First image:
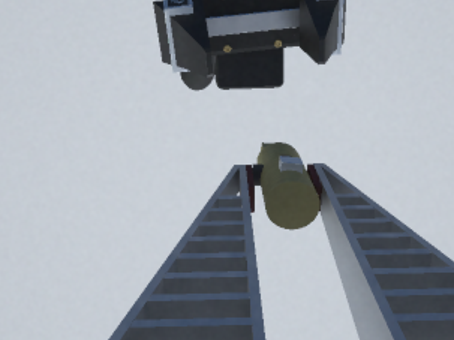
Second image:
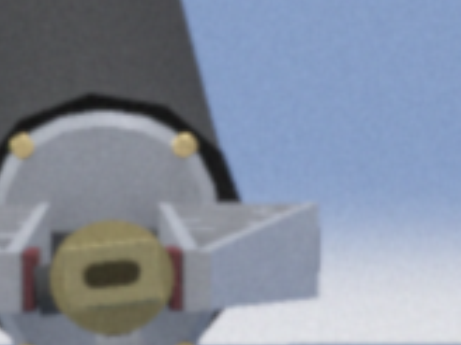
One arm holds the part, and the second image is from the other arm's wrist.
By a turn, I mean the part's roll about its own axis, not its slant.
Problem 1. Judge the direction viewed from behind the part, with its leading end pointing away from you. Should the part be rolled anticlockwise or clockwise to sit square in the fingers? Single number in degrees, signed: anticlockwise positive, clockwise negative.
6.2
